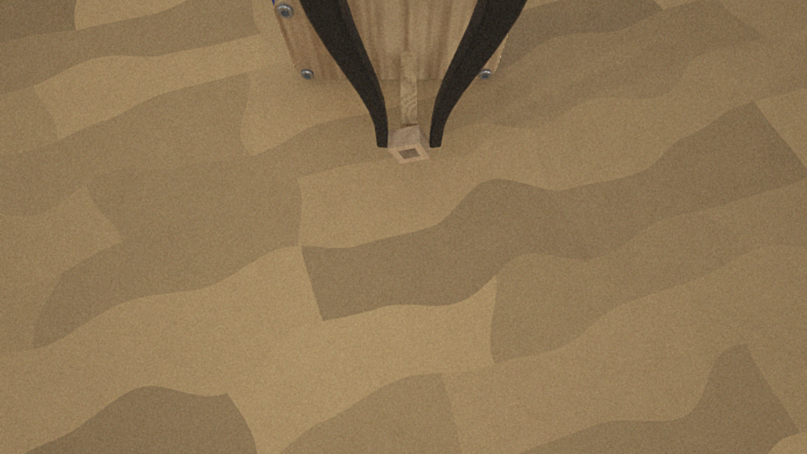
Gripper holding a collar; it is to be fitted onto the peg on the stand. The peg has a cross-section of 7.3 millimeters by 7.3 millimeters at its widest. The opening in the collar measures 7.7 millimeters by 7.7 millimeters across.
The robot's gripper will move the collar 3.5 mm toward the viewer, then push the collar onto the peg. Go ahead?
No. That move goes the wrong way. Twist the collar 22° clockwise, as seen from its tail end. Shift the collar 3.5 mm away from the viewer. Then slide it straight on.

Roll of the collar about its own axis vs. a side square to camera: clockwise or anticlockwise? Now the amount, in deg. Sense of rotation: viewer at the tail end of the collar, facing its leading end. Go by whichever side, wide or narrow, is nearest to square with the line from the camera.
21° anticlockwise

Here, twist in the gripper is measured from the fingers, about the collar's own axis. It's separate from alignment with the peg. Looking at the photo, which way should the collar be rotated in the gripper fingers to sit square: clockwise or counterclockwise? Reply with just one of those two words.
clockwise
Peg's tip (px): (408, 128)
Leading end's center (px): (409, 135)
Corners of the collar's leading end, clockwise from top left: (387, 130), (419, 124), (430, 140), (400, 146)
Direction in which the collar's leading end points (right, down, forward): [0.00, -0.95, 0.30]
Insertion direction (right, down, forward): [0.00, -0.95, 0.30]
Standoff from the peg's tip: 6.0 mm
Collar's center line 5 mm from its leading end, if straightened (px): (409, 146)
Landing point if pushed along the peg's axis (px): (409, 123)
